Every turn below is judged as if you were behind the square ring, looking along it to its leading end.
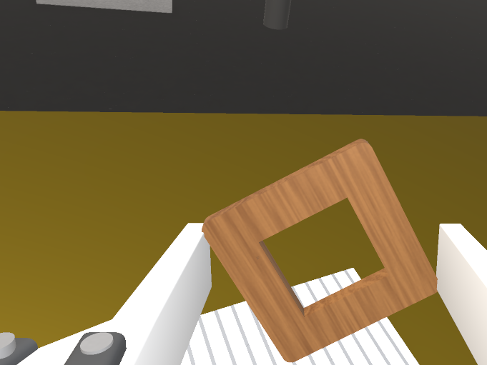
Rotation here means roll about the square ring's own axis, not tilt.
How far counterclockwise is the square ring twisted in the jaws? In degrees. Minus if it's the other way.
28

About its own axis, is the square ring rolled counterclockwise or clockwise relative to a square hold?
counterclockwise
